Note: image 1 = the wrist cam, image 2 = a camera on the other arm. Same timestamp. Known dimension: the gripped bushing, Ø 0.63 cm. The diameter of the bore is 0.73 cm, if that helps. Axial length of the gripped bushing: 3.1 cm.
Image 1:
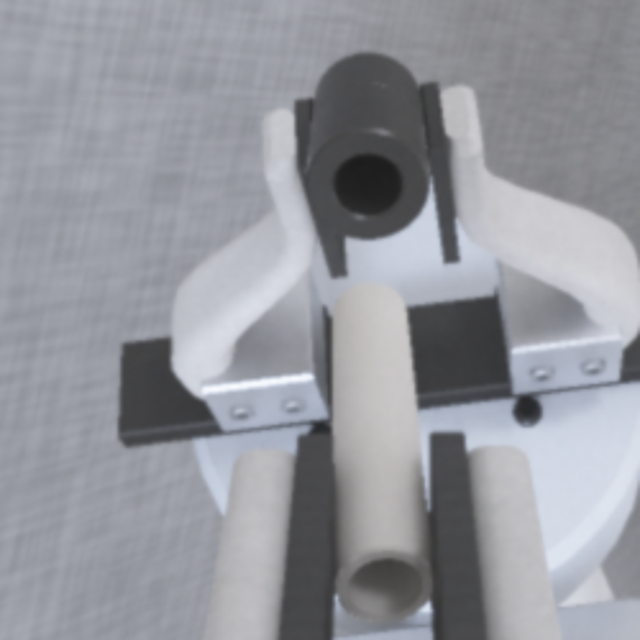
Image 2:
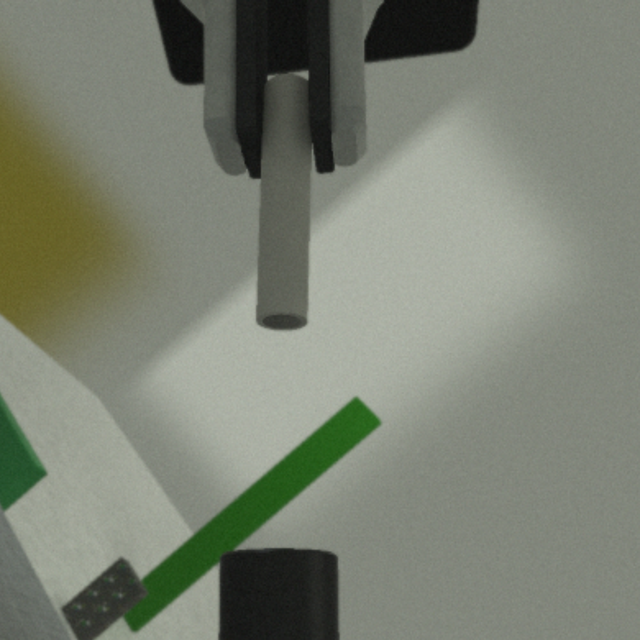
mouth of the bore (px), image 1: [367, 186]
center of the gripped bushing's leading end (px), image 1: [369, 314]
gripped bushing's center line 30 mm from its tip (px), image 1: [385, 578]
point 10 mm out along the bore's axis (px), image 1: [367, 231]
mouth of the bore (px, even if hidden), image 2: [278, 553]
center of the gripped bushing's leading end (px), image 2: [281, 321]
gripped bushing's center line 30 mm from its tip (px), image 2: [288, 94]
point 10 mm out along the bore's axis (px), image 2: [278, 466]
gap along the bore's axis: 28 mm
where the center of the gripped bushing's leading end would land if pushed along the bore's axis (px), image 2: [282, 555]
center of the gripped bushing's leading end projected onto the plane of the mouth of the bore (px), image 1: [369, 172]

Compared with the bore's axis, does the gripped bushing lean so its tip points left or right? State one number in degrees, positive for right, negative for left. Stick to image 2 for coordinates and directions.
-2

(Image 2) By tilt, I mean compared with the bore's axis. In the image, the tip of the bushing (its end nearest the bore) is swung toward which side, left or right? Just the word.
left

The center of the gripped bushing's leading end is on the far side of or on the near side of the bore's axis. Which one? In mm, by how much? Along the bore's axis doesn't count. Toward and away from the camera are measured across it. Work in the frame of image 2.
far side, 2 mm

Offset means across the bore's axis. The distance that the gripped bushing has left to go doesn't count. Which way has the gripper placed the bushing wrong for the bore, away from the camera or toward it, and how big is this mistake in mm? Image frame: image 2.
Away from the camera, 2 mm.
